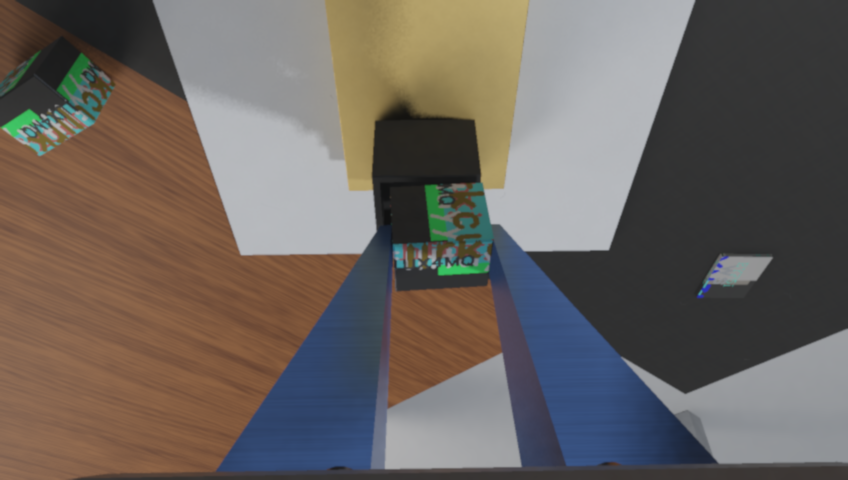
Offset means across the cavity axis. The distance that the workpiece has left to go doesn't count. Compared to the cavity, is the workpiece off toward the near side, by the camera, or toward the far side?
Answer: Toward the near side, 2.5 mm.
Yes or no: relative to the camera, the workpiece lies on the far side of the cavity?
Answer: No
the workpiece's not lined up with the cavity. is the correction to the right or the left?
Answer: to the left
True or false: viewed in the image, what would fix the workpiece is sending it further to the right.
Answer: False
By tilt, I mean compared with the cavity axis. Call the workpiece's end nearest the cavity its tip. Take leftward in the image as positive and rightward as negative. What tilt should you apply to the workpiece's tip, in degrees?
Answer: -3°
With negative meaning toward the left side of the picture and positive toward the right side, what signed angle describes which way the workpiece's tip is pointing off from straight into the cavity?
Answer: -3°
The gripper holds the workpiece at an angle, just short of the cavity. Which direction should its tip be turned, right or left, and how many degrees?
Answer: Right, 3 degrees
